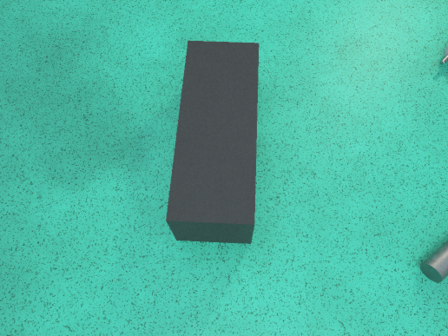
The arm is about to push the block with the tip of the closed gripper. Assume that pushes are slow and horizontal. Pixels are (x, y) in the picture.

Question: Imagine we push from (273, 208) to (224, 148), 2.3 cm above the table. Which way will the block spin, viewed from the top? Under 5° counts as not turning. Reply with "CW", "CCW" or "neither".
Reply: CW
